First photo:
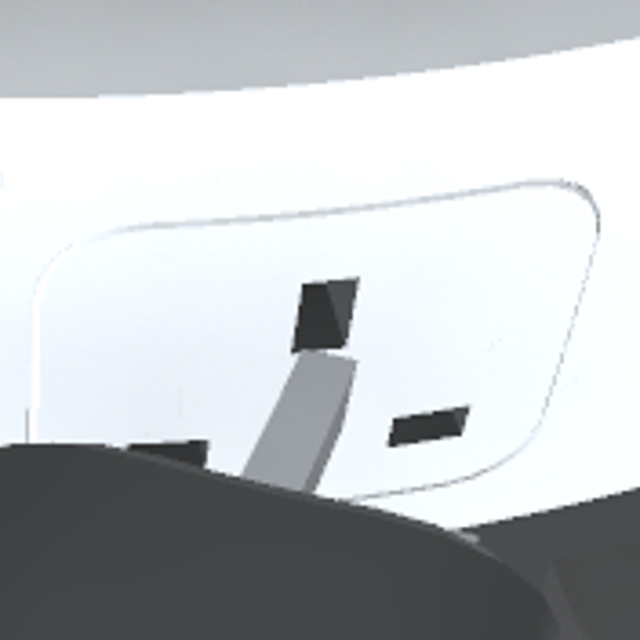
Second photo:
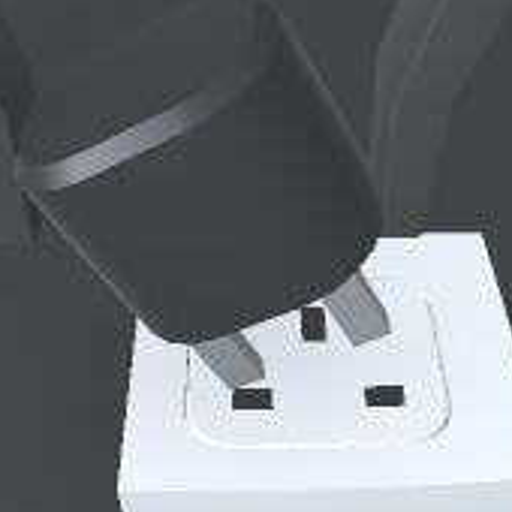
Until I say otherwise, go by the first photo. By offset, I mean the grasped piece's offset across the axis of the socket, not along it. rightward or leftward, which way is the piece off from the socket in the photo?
leftward
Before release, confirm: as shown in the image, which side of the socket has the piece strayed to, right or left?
Left
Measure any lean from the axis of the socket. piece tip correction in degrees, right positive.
-27
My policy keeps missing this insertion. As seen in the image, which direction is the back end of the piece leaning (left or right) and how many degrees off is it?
Left, 27 degrees
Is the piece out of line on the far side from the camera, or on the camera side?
On the camera side, 2.2 mm.
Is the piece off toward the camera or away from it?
toward
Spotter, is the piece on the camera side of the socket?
Yes
